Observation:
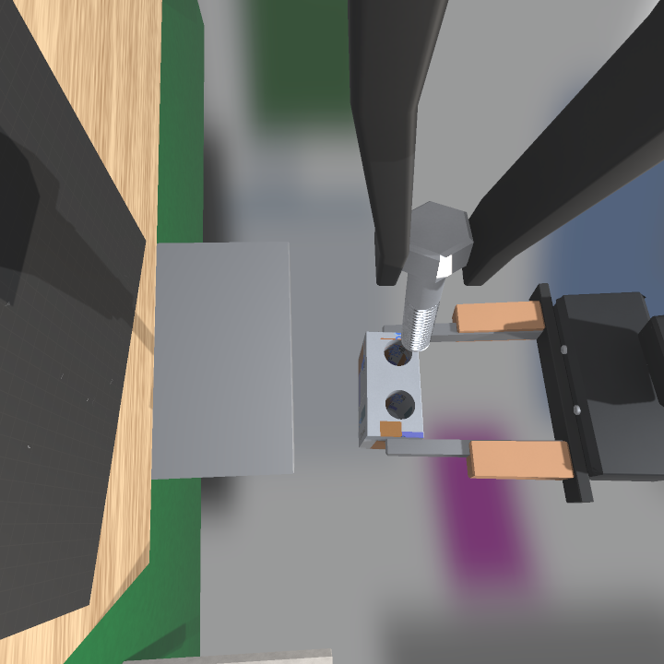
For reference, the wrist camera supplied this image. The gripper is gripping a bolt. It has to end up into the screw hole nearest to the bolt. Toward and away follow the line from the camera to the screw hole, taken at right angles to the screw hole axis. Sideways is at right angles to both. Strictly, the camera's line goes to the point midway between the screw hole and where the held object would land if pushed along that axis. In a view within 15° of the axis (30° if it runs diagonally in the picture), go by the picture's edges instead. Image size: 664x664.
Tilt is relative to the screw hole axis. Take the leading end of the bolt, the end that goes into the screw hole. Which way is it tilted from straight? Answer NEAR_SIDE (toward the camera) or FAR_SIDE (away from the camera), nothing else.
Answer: NEAR_SIDE

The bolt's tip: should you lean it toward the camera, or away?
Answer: away

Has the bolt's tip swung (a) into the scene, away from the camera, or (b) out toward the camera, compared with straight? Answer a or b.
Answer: b

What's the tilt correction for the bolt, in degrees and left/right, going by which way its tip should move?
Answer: 9.1° left

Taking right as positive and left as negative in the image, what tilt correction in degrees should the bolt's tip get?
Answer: -9.1°

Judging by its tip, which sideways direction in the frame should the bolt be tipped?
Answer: Left

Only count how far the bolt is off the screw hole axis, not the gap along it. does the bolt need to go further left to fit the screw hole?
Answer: yes
